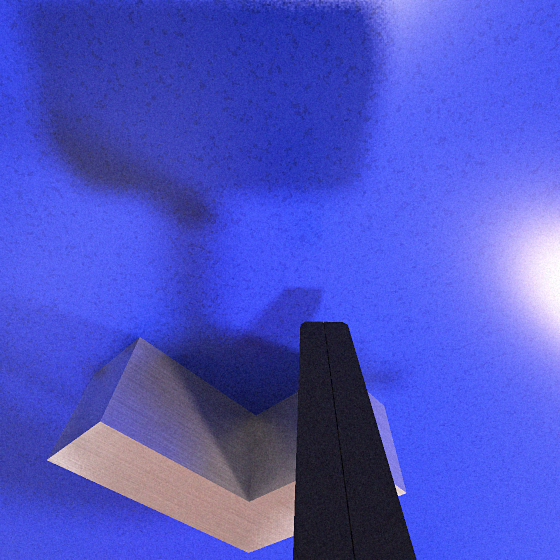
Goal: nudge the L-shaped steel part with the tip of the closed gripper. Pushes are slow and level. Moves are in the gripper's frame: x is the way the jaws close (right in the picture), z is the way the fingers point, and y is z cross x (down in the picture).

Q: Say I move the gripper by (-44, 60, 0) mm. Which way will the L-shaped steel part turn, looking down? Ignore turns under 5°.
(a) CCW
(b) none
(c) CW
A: a
